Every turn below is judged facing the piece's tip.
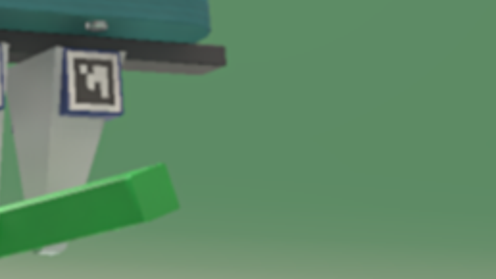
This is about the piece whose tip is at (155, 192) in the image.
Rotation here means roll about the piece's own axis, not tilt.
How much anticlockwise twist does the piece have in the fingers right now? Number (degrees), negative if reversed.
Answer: 19.3
